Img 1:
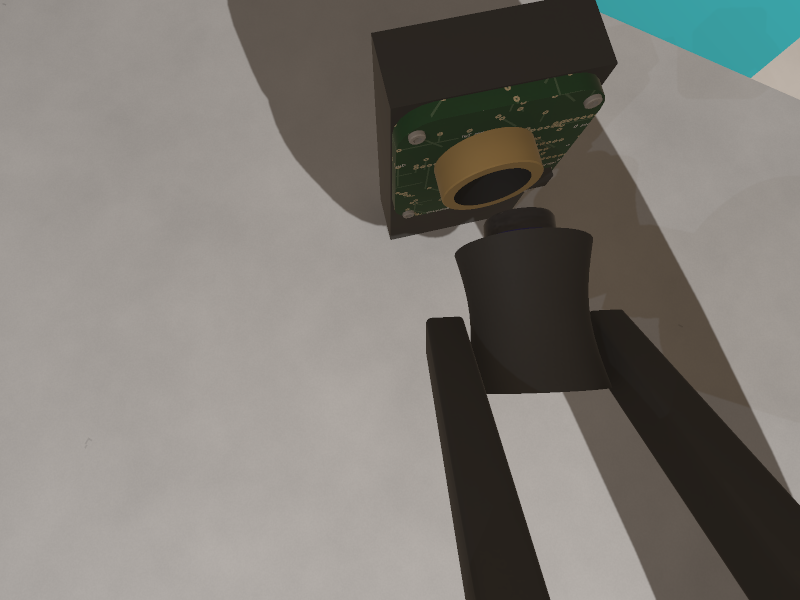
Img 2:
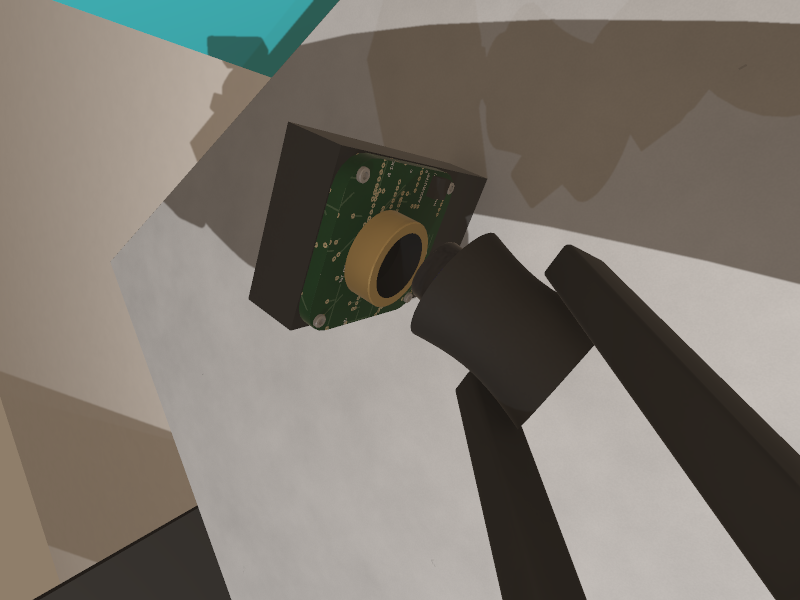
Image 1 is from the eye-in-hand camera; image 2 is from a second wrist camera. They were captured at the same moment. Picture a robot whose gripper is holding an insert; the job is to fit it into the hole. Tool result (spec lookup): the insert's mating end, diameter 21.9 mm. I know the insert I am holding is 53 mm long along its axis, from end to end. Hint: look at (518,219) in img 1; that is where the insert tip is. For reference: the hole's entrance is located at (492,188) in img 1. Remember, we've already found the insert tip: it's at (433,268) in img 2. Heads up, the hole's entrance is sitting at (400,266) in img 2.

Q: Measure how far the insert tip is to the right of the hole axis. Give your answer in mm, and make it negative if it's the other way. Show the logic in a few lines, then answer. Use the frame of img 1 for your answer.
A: Tip at (518,219), hole at (492,188)
Gap along the axis ≈ 12.0 mm
Pushed straight in, it lands at (507,184)
Its miss has a component of 16.1 px to the right
Scale that way ≈ 3.27 px/mm
Offset = 16.1 / 3.27 = 4.9 mm
Answer: 4.9
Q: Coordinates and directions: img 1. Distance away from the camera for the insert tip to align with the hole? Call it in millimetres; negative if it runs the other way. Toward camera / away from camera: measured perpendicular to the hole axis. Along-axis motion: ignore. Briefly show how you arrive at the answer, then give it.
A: Img 1: tip at (518,219), hole at (492,188)
Img 2: tip at (433,268), hole at (400,266)
Let g be the gap along the axis, d the offset away from img 1's camera, and s the offset to the right in img 1
s ≈ 4.9 mm
In img 1 it looks 11.9 mm out along the axis: 0.94 g + 0.34 d - 0.01 s = 11.9
In img 2 it looks -4.9 mm across the axis (down is positive): -0.64 d - 0.77 s = -4.9
Solving: g = 12.1 mm, d = 1.8 mm
Answer: -1.8
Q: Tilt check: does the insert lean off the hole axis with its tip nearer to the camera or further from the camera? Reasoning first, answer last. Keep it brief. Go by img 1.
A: If it were straight, the insert would be seen about 75° from end-on
It's seen about 71° from end-on
Its back end leans 75 - 71 = 4° nearer to the camera, so its tip points further from the camera
Answer: further
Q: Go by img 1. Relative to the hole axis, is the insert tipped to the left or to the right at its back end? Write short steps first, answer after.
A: Tip at (518,219)
50 mm back along its center line: (534,381)
If it were straight, that would be at (564,376)
The difference has a component of 30.0 px to the left
At about 3.52 px/mm, that's 30.0 / 3.52 = 8.5 mm
Its back end leans asin(8.5 / 50) = 10° that way, so its tip points to the right
Answer: left
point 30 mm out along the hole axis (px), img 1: (517,277)
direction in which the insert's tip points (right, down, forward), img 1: [-0.05, -0.98, 0.17]
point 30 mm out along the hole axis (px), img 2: (472,307)
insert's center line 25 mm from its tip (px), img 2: (491,315)
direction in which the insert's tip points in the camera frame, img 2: [-0.70, -0.62, 0.35]
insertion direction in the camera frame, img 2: [-0.77, -0.47, 0.43]
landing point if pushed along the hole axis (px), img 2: (405,252)
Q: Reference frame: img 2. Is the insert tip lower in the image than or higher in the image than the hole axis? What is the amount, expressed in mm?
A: 5.0 mm higher
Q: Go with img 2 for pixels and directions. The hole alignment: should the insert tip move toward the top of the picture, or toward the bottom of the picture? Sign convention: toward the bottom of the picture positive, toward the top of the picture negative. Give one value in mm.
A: 5.0
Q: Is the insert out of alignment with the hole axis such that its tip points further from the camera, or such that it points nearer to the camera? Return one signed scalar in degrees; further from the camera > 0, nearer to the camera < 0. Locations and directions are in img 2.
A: -3
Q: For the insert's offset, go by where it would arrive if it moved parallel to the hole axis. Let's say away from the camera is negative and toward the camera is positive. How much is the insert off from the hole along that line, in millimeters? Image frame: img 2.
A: +1.7 mm
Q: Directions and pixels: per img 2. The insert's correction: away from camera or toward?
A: Away from the camera.
